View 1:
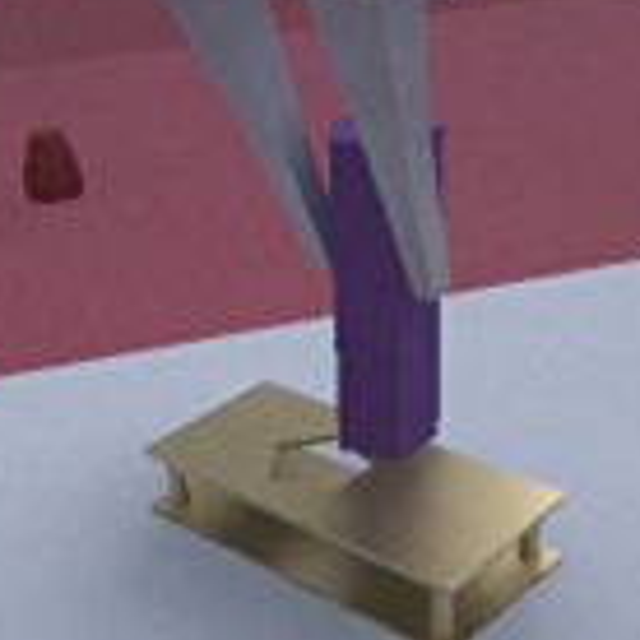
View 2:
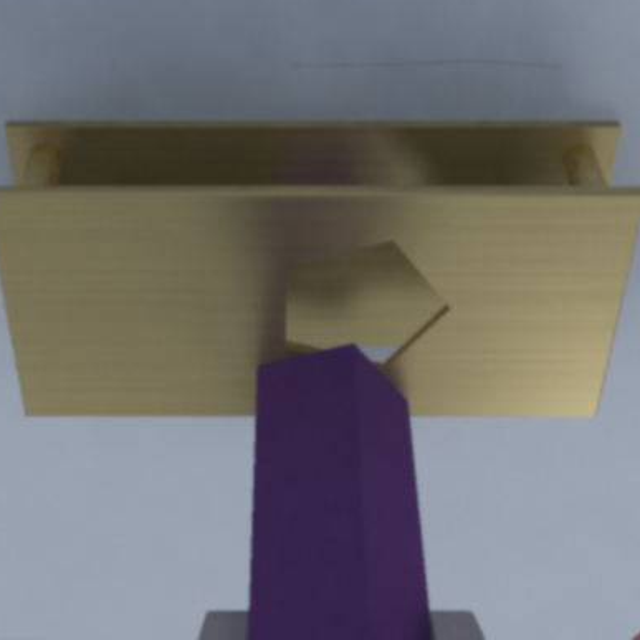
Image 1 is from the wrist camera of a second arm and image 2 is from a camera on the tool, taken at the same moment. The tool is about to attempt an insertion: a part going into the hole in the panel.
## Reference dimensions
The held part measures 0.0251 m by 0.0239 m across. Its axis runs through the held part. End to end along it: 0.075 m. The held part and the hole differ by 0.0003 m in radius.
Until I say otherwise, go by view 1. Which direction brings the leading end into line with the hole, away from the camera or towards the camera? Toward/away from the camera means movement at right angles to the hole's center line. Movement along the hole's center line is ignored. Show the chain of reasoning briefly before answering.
View 1: leading end at (384, 434), hole at (318, 462)
View 2: leading end at (325, 400), hole at (359, 308)
Let g be the gap along the axis, d the offset away from view 1's camera, and s the offset to the right in view 1
s ≈ 16.1 mm
In view 1 it looks 6.0 mm out along the axis: 0.85 g + 0.53 d - 0.02 s = 6.0
In view 2 it looks -6.5 mm across the axis (right is positive): 0.58 d - 0.82 s = -6.5
Solving: g = 0.2 mm, d = 11.6 mm
Answer: towards
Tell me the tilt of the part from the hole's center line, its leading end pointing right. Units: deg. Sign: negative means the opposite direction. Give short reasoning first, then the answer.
Leading end at (384, 434)
50 mm back along its center line: (382, 241)
If it were straight, that would be at (381, 240)
The difference has a component of 1.2 px right
At about 4.52 px/mm, that's 1.2 / 4.52 = 0.3 mm
Its back end leans asin(0.3 / 50) = 0° that way
Answer: 0
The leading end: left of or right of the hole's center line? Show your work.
Leading end at (384, 434), hole at (318, 462)
Gap along the axis ≈ 0.2 mm
Pushed straight in, it lands at (384, 435)
Its miss has a component of 67.2 px right
Scale that way ≈ 4.18 px/mm
Offset = 67.2 / 4.18 = 16.1 mm
Answer: right
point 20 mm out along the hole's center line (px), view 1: (314, 387)
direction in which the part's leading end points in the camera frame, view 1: [0.06, 0.85, 0.52]
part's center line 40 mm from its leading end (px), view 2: (331, 618)
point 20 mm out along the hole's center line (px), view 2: (366, 406)
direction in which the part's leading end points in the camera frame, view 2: [0.01, -0.62, 0.79]
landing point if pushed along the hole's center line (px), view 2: (325, 399)
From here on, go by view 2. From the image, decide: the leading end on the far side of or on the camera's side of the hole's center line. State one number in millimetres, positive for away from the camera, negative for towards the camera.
18.8
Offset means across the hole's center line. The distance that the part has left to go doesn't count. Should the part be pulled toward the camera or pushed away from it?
pulled
